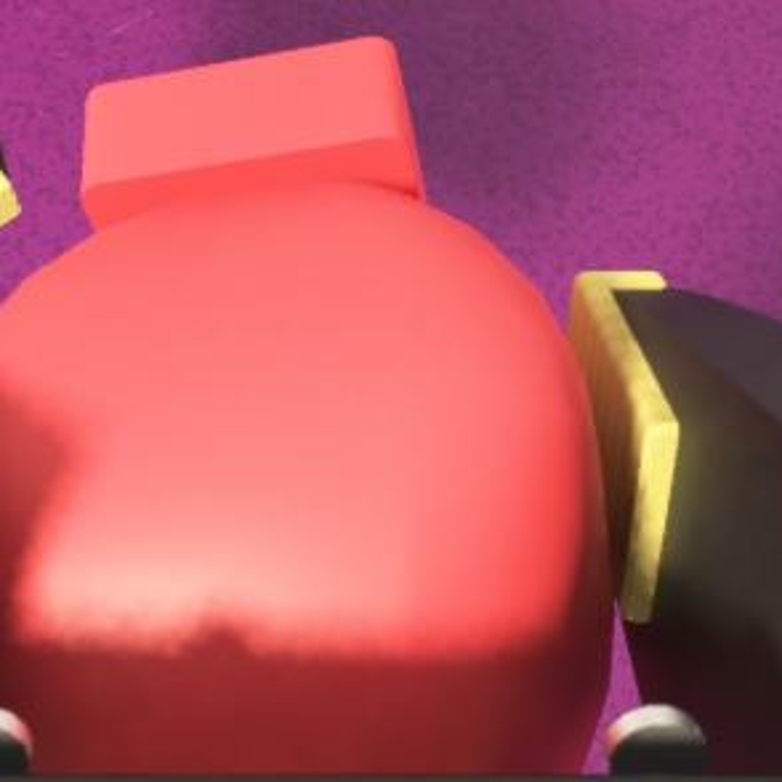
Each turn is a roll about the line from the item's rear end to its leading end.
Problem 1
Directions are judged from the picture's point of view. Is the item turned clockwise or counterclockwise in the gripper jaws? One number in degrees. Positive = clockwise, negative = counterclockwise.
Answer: -14
